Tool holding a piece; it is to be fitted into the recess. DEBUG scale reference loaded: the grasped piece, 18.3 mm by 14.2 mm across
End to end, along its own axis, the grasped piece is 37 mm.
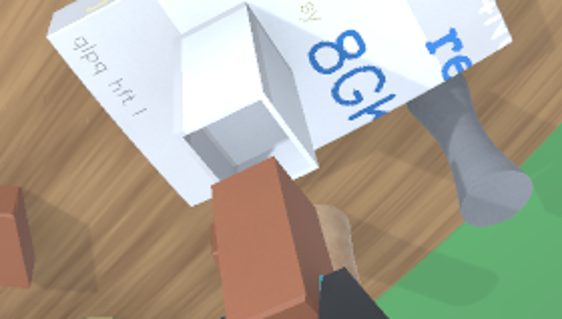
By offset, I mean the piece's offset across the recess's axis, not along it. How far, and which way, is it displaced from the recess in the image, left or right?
2 mm right
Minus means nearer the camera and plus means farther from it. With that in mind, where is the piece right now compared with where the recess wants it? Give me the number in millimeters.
+5 mm
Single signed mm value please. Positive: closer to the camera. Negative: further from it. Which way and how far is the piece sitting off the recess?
-5
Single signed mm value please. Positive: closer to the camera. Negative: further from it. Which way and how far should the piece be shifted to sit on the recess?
5
